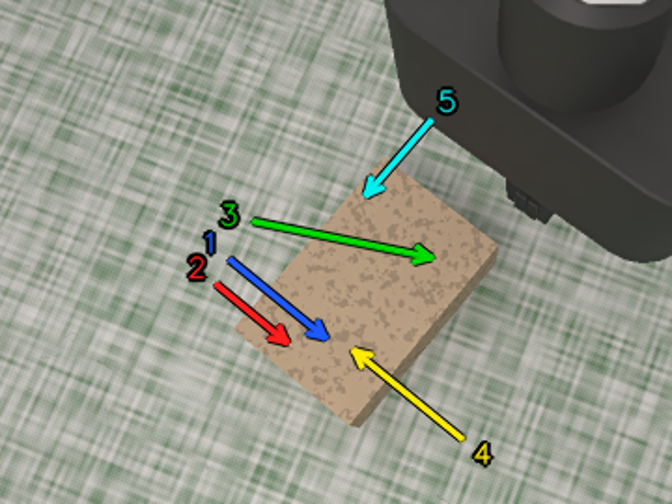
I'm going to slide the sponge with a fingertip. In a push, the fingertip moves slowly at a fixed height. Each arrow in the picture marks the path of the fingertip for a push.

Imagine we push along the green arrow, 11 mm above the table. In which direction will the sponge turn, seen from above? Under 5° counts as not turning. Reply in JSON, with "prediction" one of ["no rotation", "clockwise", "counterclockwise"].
{"prediction": "clockwise"}
